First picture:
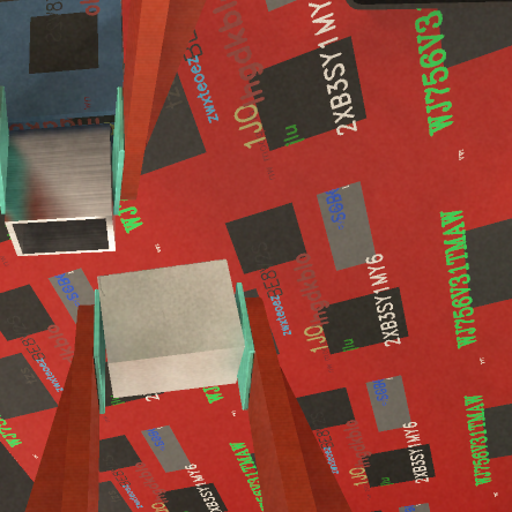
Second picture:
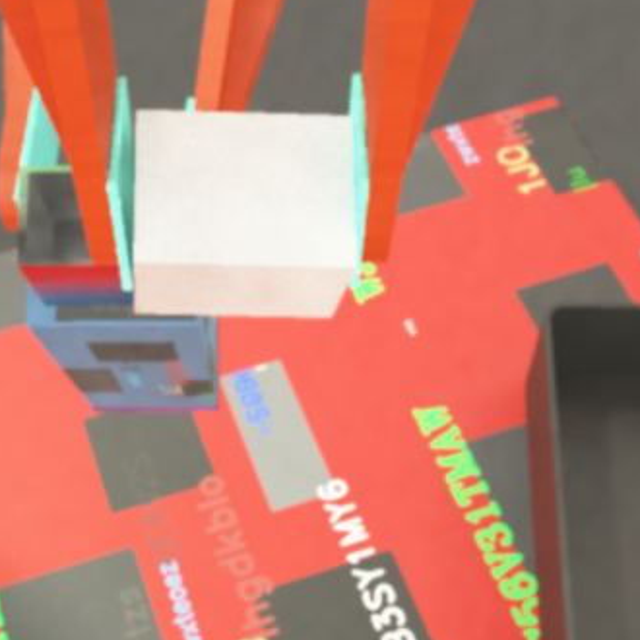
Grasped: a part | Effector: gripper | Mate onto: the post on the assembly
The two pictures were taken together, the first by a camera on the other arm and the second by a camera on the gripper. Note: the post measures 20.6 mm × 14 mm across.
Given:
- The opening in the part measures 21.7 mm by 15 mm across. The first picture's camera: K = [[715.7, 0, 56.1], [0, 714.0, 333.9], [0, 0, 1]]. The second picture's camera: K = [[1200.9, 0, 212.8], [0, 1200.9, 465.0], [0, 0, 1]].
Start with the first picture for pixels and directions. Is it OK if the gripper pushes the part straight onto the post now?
Not yet. Tilt the part's tail end 5° to the left and 4° away from the viewer, pivoting on its leading end. Move the part 20 mm to the left and 7 mm toward the viewer. Then guide it straight on.
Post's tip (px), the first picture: [62, 236]
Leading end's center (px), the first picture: [161, 289]
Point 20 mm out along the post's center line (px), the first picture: [61, 329]
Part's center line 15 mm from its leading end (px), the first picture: [172, 357]
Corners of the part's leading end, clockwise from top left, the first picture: [97, 275], [226, 257], [219, 302], [103, 317]
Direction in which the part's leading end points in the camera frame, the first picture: [-0.08, -0.89, 0.44]
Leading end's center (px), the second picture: [233, 247]
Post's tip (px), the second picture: [93, 215]
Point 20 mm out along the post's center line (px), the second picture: [70, 159]
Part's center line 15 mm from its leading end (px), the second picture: [243, 200]
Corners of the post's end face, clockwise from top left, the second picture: [19, 166], [169, 164], [168, 264], [16, 265]
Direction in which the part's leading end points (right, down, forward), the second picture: [-0.06, 0.18, 0.98]
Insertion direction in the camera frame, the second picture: [0.04, 0.12, 0.99]
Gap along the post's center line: 9 mm
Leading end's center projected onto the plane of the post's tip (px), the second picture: [235, 268]
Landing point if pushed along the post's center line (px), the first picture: [159, 249]
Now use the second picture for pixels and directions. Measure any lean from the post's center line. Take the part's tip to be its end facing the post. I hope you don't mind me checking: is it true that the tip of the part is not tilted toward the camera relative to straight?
No
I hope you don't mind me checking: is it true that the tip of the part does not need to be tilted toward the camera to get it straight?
Yes
